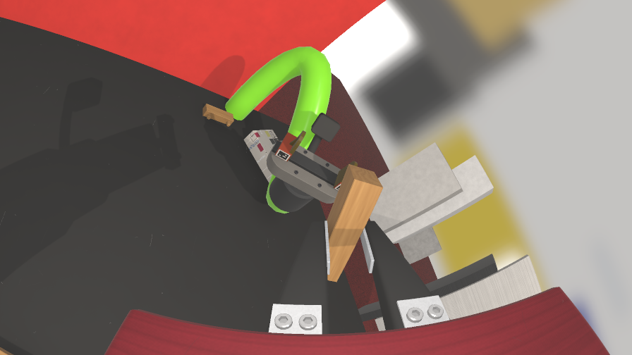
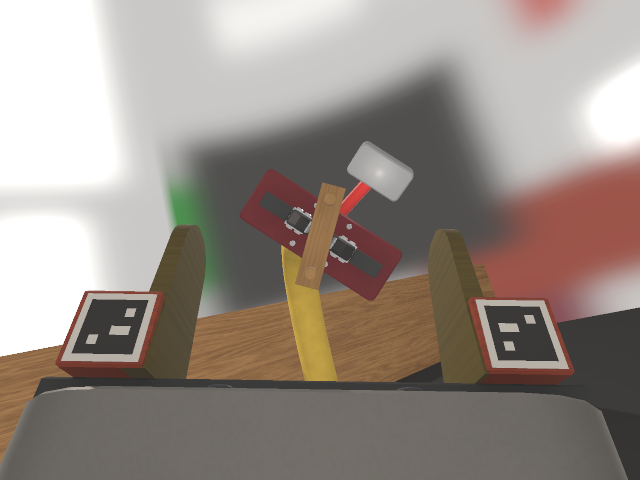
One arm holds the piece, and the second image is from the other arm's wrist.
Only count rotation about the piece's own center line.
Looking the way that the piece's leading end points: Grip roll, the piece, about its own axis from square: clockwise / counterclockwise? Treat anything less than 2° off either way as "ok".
Clockwise

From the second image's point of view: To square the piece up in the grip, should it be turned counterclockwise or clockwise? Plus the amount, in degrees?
Clockwise, 17°

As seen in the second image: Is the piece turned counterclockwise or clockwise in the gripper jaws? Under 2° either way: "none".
Counterclockwise

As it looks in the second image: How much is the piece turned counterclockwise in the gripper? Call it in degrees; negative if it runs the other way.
17
